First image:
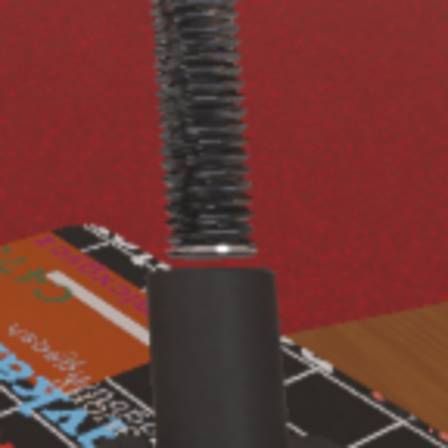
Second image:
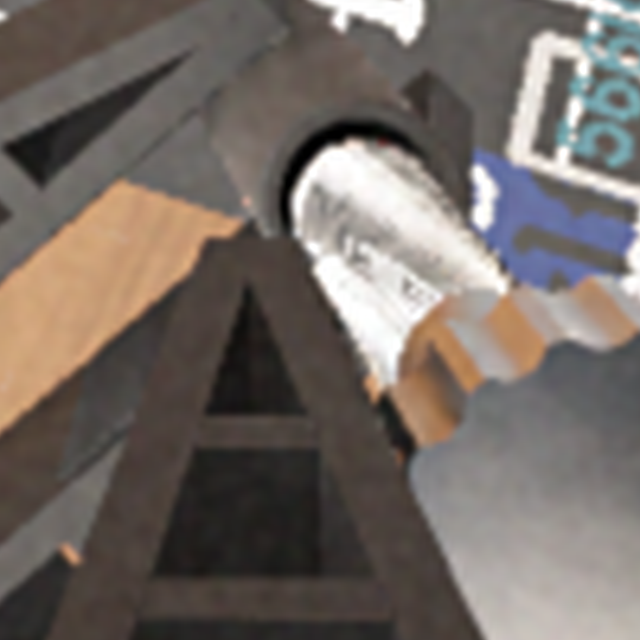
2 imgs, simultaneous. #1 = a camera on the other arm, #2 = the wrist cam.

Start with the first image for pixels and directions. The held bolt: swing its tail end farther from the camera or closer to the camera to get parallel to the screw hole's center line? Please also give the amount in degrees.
0 deg
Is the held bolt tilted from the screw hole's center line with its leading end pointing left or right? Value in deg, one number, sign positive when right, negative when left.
0
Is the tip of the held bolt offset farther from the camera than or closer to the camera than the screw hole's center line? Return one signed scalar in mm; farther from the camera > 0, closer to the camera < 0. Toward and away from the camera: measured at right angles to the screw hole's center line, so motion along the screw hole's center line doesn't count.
-0.1
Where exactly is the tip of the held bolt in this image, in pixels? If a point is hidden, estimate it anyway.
(212, 256)
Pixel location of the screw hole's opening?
(209, 271)
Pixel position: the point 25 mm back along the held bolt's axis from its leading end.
(195, 31)
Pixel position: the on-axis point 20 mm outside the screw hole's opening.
(196, 88)
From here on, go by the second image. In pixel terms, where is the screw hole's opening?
(360, 201)
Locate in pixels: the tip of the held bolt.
(366, 214)
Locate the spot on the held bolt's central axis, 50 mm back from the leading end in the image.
(559, 487)
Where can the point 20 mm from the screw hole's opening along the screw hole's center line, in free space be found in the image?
(422, 289)
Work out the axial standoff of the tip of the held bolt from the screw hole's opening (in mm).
1.6 mm
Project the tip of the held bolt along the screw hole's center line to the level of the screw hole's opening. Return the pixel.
(362, 207)
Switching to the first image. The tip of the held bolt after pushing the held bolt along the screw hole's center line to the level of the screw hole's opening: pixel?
(213, 270)
